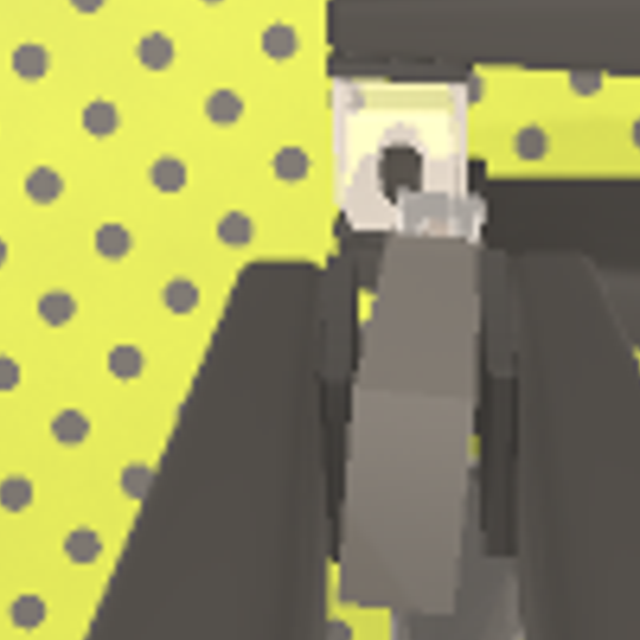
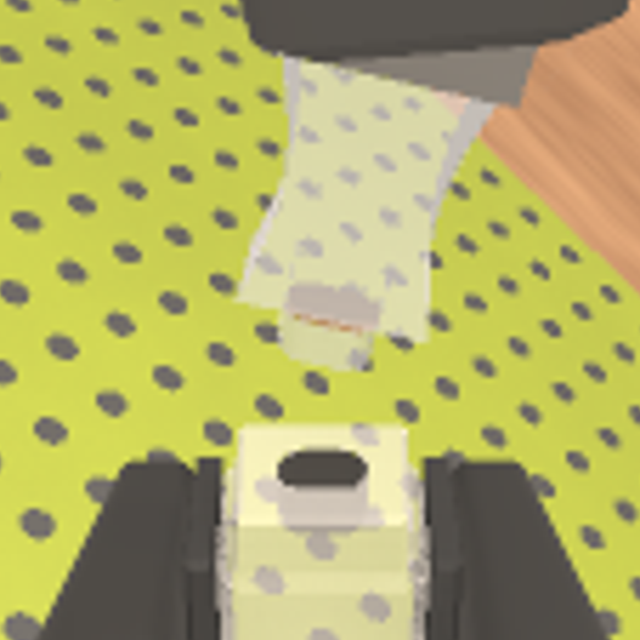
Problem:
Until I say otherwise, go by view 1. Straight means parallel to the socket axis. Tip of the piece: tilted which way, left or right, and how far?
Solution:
3° to the right

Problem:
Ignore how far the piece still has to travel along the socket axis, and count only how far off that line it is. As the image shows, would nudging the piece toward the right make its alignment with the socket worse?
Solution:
Yes

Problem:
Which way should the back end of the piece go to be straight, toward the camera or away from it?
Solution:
Away from the camera, by 11°.

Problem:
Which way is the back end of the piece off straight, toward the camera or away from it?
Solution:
Toward the camera, by 11°.

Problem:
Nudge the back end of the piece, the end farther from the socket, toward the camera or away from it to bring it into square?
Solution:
Away from it
